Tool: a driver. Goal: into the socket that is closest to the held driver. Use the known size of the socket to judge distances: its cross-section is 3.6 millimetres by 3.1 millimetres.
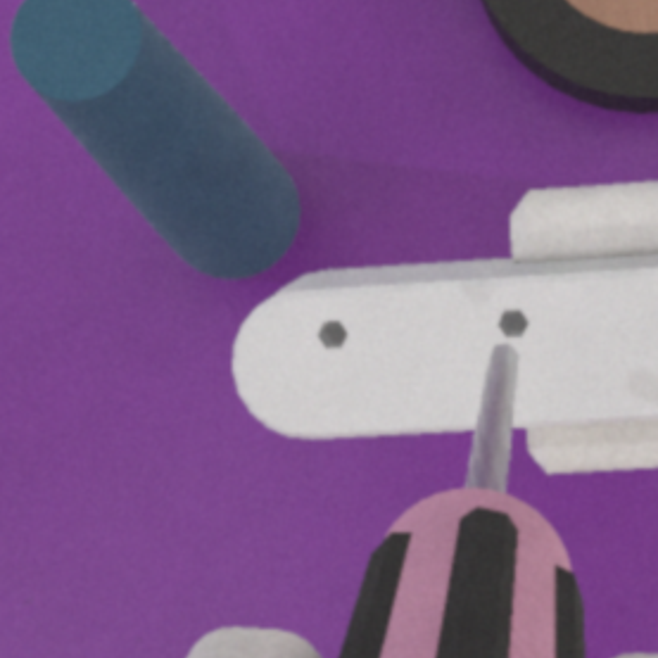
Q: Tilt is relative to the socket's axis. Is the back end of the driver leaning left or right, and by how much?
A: Right, 4.8°
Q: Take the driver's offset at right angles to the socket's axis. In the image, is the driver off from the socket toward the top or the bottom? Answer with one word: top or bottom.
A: bottom
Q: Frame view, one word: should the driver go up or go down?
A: up
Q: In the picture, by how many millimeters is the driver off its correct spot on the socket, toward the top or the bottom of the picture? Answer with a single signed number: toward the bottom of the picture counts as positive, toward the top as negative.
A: +2 mm
